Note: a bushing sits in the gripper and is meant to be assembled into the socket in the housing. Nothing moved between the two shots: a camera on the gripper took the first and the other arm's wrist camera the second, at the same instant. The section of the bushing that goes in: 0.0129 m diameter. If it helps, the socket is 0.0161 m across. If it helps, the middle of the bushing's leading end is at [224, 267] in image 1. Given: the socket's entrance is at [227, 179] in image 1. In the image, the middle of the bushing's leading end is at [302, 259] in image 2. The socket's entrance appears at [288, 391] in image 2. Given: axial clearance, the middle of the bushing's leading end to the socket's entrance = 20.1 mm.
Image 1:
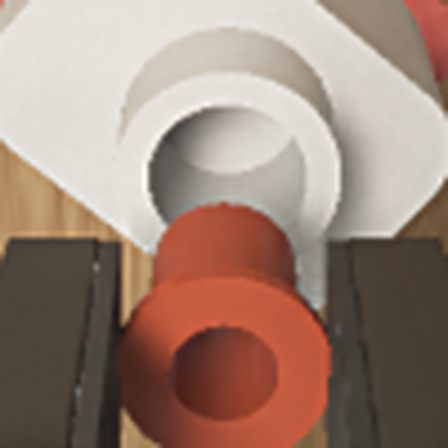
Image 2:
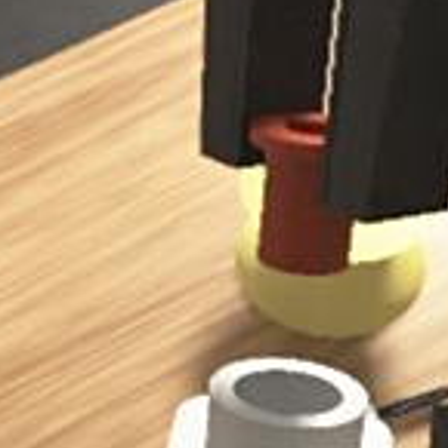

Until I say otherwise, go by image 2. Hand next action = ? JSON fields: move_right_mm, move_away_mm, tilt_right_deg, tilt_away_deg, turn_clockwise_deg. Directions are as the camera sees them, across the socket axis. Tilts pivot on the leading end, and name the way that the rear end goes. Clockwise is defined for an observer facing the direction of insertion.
{"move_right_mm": 0.0, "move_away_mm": -0.4, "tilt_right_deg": 0, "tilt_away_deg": 0, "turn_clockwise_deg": 0}
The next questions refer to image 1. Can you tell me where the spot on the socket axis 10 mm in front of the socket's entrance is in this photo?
[227, 222]
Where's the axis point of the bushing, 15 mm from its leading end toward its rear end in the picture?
[224, 351]
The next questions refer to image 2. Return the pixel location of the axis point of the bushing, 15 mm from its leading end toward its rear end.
[314, 155]
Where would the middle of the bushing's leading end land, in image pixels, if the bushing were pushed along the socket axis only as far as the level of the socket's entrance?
[288, 390]
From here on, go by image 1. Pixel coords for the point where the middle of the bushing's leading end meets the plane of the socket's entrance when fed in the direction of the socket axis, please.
[224, 176]
